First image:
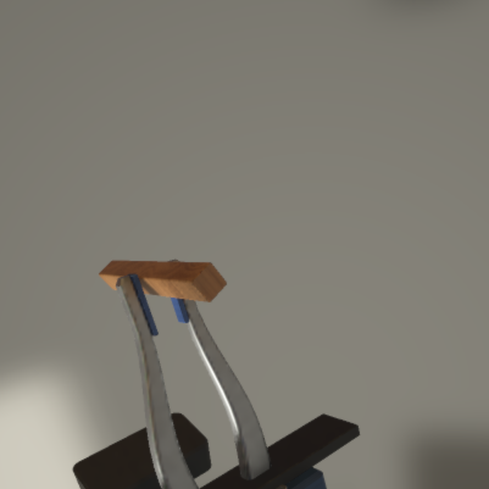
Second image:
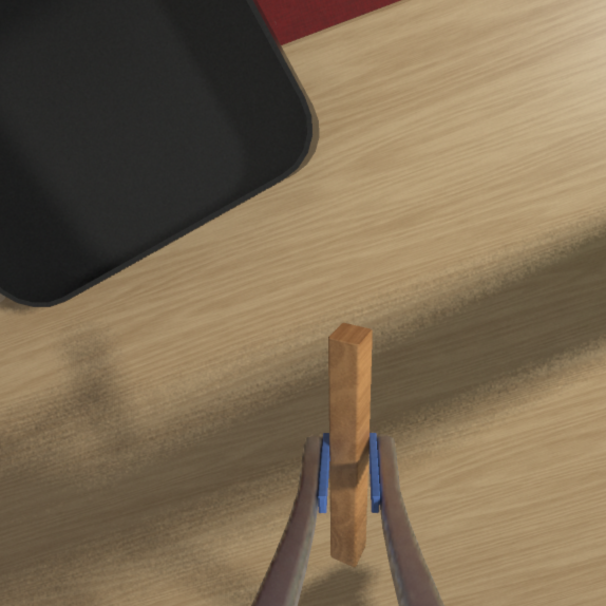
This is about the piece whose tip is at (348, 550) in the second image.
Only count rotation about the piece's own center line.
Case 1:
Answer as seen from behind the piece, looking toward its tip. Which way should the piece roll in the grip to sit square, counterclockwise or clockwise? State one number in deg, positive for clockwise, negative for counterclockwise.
-24.6
